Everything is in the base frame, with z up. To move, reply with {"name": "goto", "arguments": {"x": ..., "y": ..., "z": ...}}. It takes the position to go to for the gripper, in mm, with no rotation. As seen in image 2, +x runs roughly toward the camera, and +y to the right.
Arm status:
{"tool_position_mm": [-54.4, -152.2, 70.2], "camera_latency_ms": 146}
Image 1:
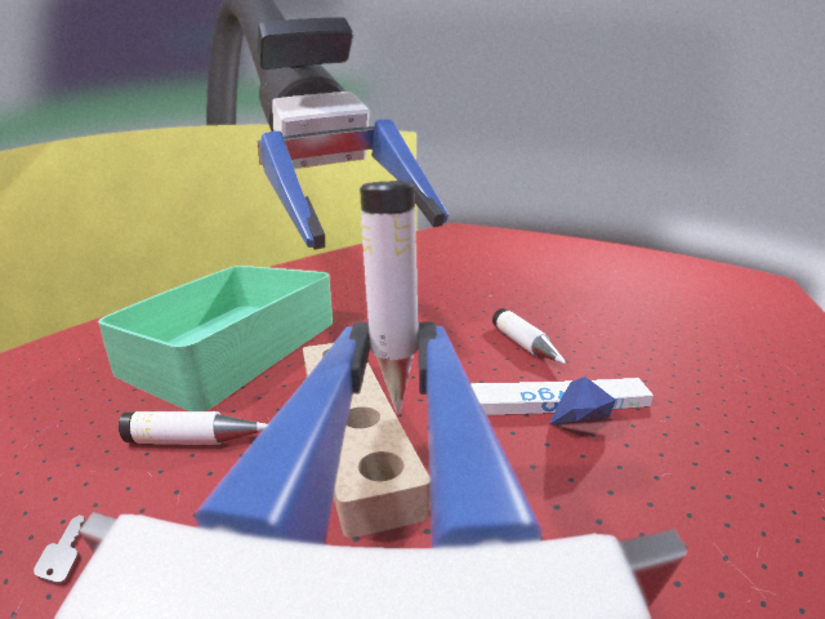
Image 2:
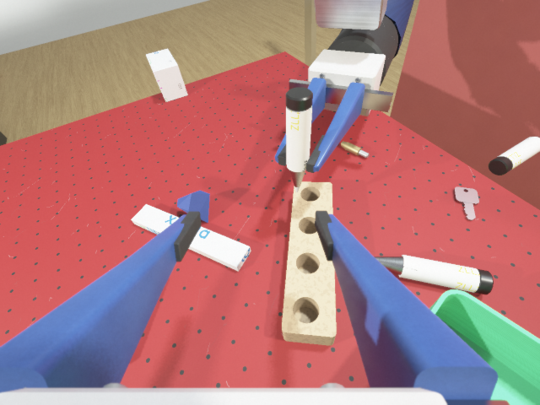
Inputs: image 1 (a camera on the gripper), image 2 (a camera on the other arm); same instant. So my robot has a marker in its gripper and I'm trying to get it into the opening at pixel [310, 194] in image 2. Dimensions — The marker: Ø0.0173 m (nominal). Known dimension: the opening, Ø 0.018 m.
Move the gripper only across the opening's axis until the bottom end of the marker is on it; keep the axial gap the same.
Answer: {"name": "goto", "arguments": {"x": -66.2, "y": -141.1, "z": 70.2}}
